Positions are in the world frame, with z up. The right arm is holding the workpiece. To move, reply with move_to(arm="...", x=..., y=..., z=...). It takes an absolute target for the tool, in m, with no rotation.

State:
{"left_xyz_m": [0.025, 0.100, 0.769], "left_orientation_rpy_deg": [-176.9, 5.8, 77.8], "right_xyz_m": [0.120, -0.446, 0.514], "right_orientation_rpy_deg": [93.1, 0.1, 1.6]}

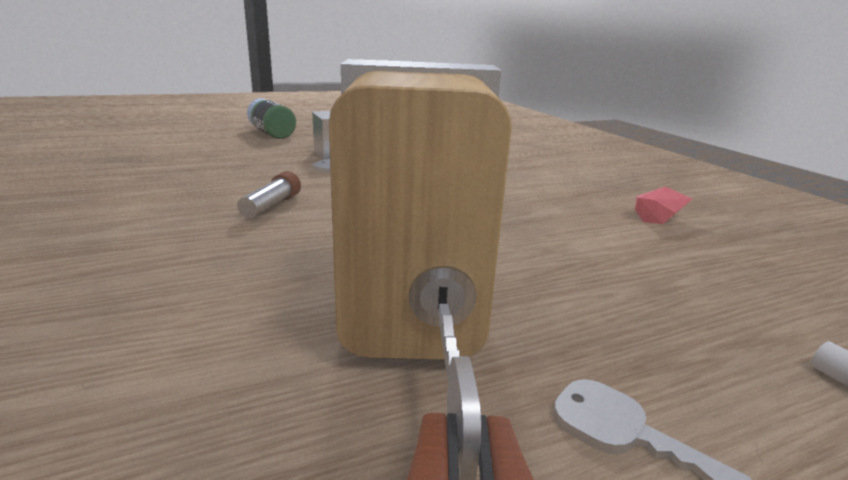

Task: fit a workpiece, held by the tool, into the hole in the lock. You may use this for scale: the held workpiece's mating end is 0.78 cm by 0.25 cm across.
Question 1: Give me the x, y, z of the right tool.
[0.120, -0.446, 0.514]
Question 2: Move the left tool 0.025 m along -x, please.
move_to(arm="left", x=0.000, y=0.100, z=0.769)
